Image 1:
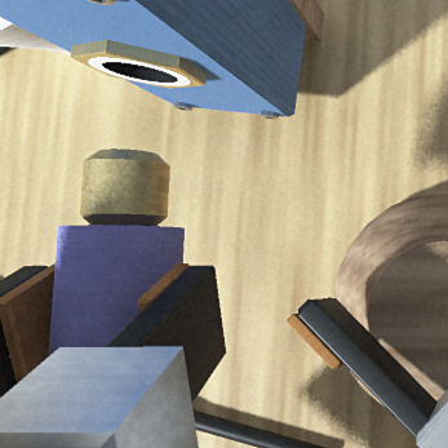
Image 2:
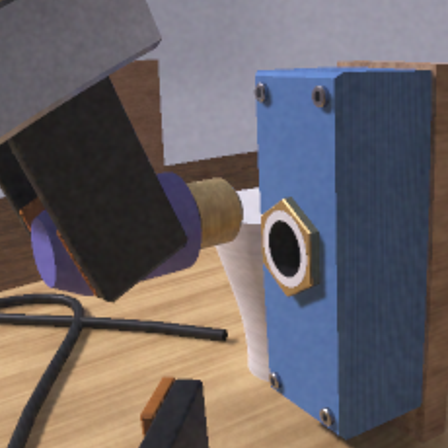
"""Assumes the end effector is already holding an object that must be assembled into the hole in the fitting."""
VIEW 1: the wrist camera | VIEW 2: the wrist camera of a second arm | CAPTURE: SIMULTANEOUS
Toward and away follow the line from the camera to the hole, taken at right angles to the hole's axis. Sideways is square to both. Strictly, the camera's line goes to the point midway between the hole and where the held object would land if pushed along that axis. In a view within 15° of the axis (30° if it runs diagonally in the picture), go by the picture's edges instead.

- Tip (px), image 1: [128, 153]
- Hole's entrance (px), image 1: [141, 72]
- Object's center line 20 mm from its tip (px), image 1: [122, 259]
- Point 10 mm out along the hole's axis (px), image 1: [133, 117]
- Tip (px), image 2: [230, 208]
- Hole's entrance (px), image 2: [284, 249]
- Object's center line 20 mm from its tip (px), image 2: [149, 226]
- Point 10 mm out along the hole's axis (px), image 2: [250, 257]
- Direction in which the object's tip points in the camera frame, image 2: [0.72, -0.26, 0.65]
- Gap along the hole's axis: 19.6 mm
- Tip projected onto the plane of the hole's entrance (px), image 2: [303, 194]
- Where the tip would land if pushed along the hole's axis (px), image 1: [145, 53]

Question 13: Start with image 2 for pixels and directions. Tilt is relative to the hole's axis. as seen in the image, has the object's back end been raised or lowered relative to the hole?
it's been lowered.

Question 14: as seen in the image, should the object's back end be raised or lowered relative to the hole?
it should be raised.

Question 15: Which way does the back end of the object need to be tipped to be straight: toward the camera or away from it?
The back end needs to be tipped away from the camera.

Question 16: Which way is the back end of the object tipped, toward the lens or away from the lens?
Toward the lens

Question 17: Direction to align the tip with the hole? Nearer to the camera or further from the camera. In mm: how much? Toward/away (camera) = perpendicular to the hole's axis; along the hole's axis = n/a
Further, 13.6 mm
